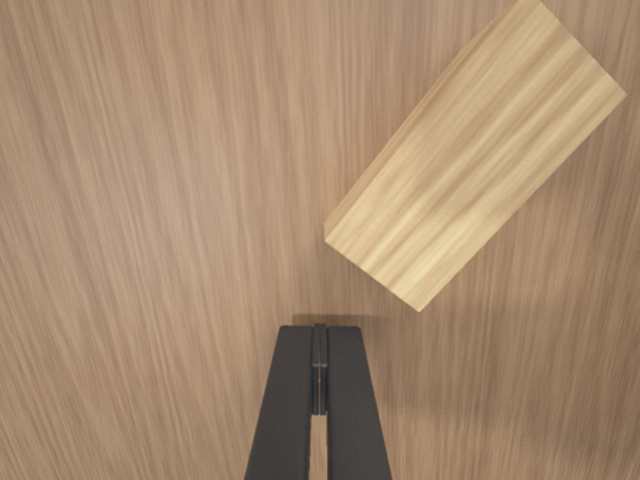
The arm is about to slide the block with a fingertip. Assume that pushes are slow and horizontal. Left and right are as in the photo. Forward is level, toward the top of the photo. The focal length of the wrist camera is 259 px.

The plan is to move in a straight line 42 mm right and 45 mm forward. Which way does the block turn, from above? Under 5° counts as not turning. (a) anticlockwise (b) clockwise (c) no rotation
a
